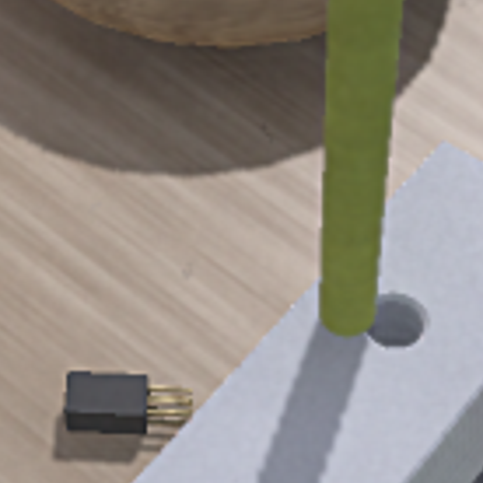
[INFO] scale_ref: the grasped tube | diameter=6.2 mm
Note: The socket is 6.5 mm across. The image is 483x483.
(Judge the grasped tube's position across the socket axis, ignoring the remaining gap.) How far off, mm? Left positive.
5.3 mm
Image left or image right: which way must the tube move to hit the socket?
Image right
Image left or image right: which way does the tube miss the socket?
Image left
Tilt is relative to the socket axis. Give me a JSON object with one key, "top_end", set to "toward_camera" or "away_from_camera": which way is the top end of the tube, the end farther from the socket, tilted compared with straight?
{"top_end": "toward_camera"}
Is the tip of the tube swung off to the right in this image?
Yes.
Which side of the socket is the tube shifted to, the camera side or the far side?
The camera side, 0.9 mm.
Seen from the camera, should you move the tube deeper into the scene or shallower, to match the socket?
Deeper
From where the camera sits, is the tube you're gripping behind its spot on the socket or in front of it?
In front
